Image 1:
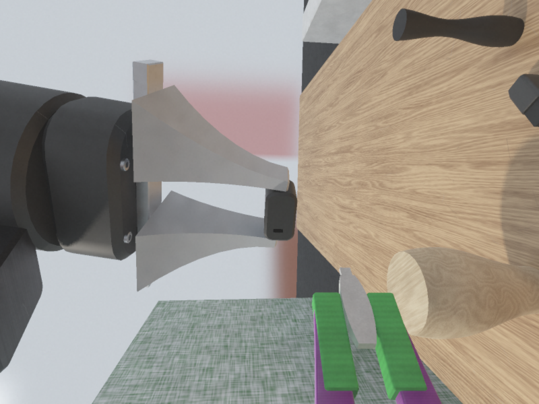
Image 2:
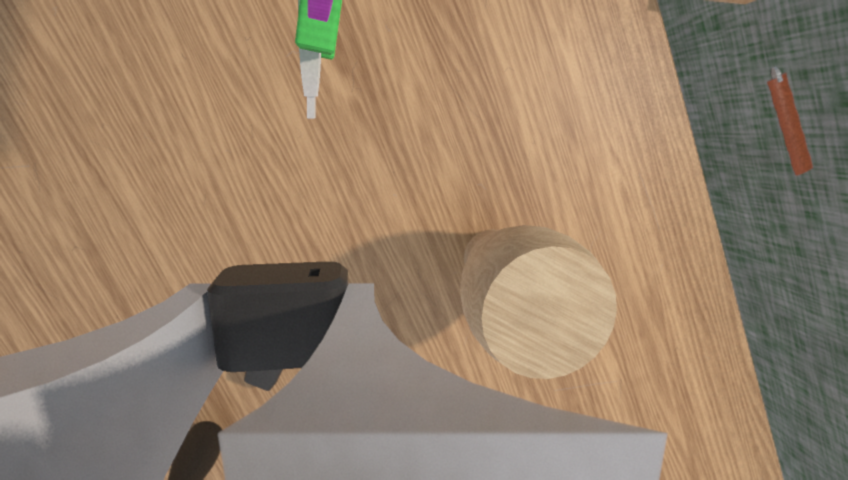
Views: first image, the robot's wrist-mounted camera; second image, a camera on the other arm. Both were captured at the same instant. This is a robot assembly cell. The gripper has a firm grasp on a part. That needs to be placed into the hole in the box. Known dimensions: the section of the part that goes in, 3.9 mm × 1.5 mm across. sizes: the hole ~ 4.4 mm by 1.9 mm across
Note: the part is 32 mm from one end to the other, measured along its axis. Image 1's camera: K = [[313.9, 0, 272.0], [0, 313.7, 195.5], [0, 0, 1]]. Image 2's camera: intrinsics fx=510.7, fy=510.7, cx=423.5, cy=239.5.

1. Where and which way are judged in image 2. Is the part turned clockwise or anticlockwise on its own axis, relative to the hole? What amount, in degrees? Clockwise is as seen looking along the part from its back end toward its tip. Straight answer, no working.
anticlockwise, 1°
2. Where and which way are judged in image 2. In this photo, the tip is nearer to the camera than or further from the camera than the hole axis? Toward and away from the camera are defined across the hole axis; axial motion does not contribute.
further
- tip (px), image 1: (344, 268)
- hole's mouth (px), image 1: (278, 230)
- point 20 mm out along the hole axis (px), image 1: (279, 258)
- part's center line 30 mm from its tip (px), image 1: (365, 339)
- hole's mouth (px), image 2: (314, 272)
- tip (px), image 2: (311, 118)
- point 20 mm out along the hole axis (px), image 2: (307, 164)
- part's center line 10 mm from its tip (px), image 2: (310, 69)
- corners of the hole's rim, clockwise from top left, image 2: (310, 268), (320, 268), (318, 276), (308, 276)
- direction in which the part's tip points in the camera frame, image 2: [-0.05, 0.96, 0.28]
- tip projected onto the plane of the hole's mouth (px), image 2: (319, 237)
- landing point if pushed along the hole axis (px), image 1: (331, 230)
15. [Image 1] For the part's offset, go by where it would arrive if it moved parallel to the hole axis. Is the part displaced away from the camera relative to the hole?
Yes
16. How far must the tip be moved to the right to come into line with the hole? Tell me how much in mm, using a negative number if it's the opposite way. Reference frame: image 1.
-23.5
